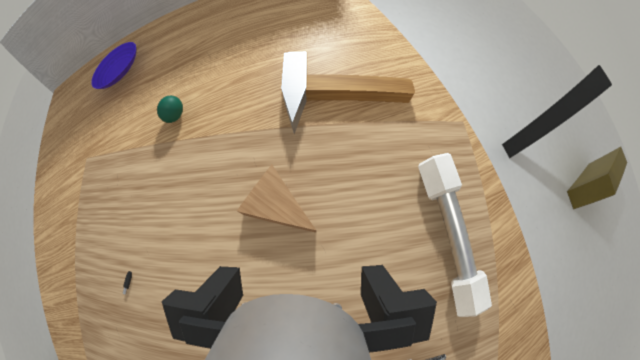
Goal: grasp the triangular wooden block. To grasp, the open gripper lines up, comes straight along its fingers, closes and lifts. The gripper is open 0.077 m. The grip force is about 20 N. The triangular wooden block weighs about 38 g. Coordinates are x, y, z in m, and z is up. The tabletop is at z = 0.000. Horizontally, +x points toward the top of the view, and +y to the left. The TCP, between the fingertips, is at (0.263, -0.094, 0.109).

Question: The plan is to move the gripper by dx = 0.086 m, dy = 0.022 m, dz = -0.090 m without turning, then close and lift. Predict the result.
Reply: A finger hits the triangular wooden block on the way in.
